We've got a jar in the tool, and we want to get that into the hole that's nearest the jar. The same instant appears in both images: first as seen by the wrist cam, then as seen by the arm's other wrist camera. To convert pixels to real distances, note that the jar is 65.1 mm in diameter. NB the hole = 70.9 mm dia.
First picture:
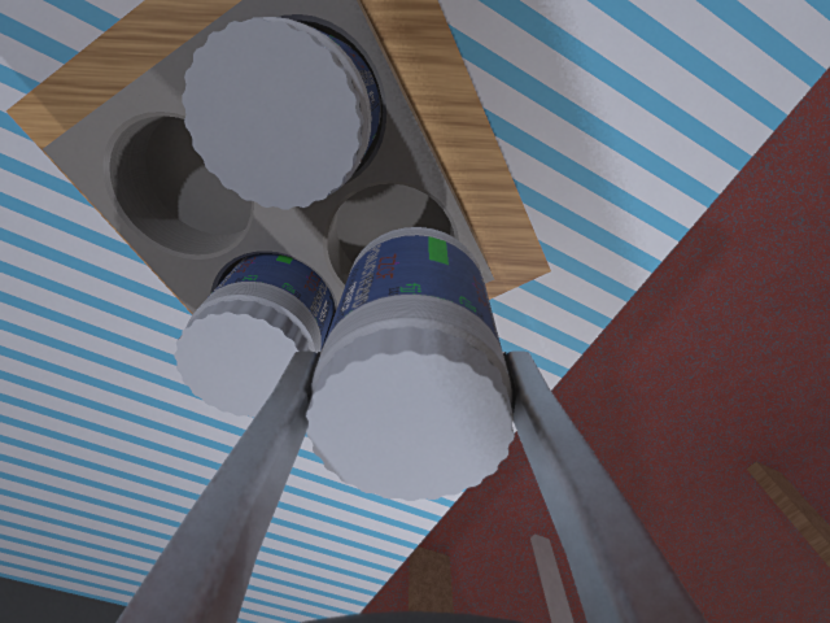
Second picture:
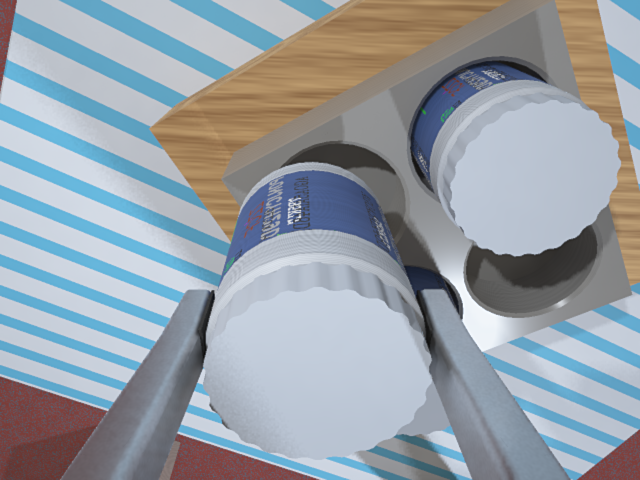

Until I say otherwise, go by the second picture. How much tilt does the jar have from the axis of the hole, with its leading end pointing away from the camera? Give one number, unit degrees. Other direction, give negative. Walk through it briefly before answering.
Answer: Leading end at (311, 231)
50 mm back along its center line: (314, 295)
If it were straight, that would be at (309, 297)
The difference has a component of 2.6 px closer to the camera
At about 2.34 px/mm, that's 2.6 / 2.34 = 1.1 mm
Its tail end leans asin(1.1 / 50) = 1° that way, so its leading end points farther from the camera
So: 1
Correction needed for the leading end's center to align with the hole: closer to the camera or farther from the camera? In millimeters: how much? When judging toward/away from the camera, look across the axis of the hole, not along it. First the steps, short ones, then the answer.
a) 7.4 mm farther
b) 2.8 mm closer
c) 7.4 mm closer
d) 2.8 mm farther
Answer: The second picture: leading end at (311, 231), hole at (337, 211)
The first picture: leading end at (416, 290), hole at (391, 250)
Let g be the gap along the axis, d the offset away from the second picture's camera, and s the offset to the right in the second picture
s ≈ -13.0 mm
In the second picture it looks 7.6 mm out along the axis: 0.43 g + 0.9 d + 0.06 s = 7.6
In the first picture it looks 17.6 mm out along the axis: 0.37 g - 0.92 d + 0.17 s = 17.6
Solving: g = 35.1 mm, d = -7.4 mm
So: a
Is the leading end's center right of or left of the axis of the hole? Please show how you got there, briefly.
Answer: Leading end at (311, 231), hole at (337, 211)
Gap along the axis ≈ 35.1 mm
Pushed straight in, it lands at (311, 199)
Its miss has a component of 25.3 px left
Scale that way ≈ 1.95 px/mm
Offset = 25.3 / 1.95 = 13.0 mm
So: left
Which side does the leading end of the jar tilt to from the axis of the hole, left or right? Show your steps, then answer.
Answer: Leading end at (311, 231)
50 mm back along its center line: (314, 295)
If it were straight, that would be at (309, 297)
The difference has a component of 4.3 px right
At about 2.85 px/mm, that's 4.3 / 2.85 = 1.5 mm
Its tail end leans asin(1.5 / 50) = 2° that way, so its leading end points left
So: left
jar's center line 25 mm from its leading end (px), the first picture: (414, 317)
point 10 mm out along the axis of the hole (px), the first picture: (390, 257)
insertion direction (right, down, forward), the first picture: [0.00, -0.49, 0.87]
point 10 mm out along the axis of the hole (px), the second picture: (338, 220)
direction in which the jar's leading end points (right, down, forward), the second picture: [-0.03, -0.46, 0.89]
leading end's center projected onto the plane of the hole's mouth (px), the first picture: (415, 261)
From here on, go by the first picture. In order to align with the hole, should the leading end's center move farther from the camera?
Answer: no
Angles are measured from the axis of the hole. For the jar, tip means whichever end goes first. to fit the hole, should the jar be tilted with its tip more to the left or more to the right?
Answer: left
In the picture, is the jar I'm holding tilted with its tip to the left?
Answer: No
